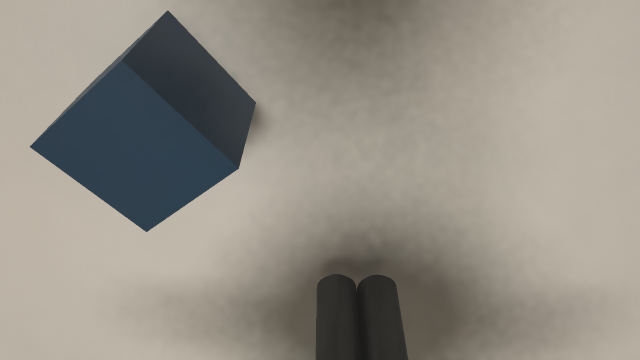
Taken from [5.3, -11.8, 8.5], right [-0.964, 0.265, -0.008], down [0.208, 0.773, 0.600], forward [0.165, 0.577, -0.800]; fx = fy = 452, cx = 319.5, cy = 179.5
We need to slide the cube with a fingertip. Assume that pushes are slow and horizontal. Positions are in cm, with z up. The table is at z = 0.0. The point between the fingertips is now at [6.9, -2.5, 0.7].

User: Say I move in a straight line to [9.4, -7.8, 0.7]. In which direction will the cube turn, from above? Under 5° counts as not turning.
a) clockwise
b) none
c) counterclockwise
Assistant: a
